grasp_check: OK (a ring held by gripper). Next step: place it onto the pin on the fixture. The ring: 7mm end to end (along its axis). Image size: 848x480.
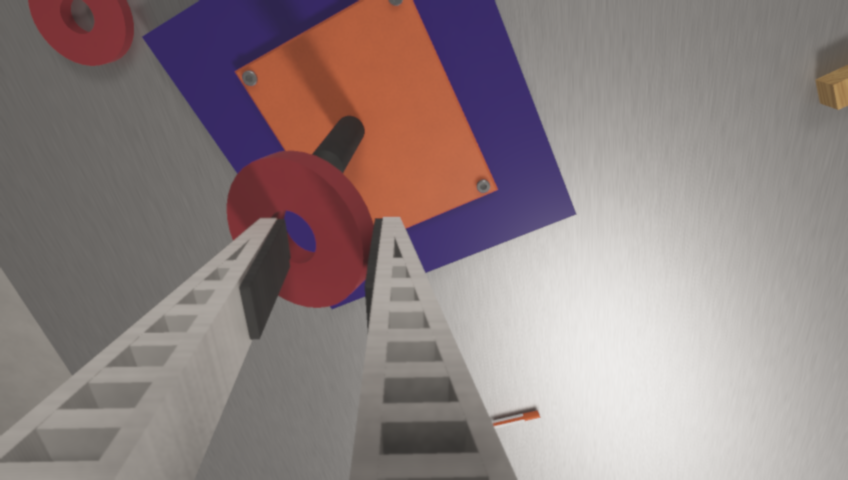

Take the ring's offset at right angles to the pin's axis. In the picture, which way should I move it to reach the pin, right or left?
left
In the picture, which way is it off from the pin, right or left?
right
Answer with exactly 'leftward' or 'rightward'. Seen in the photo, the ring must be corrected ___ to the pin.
leftward
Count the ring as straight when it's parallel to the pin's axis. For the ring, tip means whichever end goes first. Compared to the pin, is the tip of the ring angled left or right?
Right.
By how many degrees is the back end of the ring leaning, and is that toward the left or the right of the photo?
20°, toward the left.
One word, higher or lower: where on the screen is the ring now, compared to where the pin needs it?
higher
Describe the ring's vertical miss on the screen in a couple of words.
Too far up
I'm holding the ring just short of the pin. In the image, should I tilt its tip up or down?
Up
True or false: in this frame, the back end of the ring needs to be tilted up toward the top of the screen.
False
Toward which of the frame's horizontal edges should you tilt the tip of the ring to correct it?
Toward the top edge
